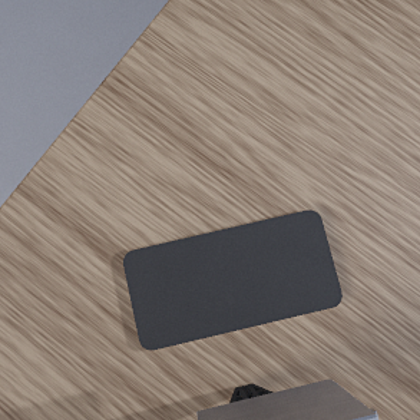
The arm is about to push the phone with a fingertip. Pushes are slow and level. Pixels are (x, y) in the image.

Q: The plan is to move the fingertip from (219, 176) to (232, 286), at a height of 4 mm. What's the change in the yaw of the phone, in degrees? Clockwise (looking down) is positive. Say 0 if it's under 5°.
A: 0
